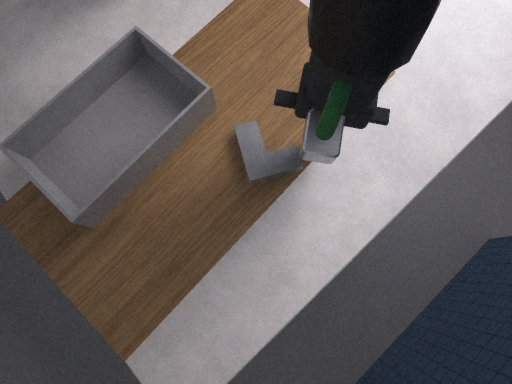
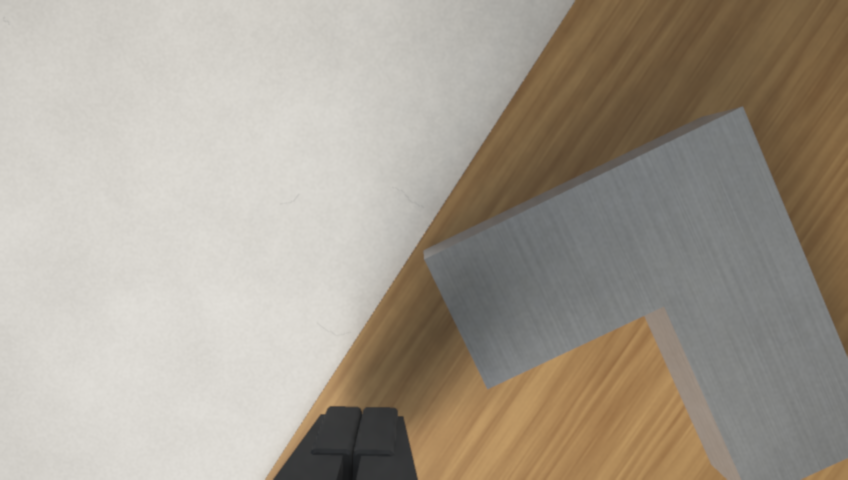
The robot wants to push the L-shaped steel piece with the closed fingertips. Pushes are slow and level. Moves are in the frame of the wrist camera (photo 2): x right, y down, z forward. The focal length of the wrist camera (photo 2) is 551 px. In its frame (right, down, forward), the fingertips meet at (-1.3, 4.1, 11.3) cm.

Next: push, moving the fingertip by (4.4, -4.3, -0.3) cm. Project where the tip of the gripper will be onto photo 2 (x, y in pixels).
(581, 230)

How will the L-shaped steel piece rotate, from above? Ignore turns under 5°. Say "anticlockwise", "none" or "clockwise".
clockwise

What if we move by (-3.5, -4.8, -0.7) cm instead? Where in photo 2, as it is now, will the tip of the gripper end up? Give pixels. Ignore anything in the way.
(177, 202)
